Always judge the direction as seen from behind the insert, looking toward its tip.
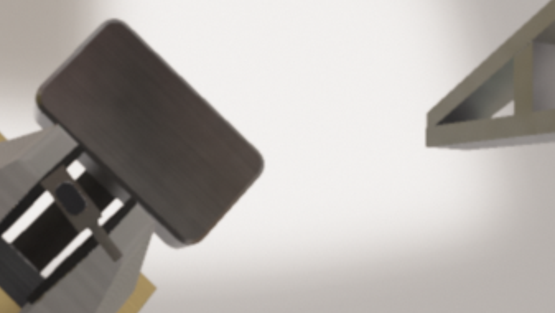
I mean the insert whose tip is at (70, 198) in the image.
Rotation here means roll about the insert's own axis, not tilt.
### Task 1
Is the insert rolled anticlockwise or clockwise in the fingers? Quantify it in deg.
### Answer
anticlockwise, 7.3°
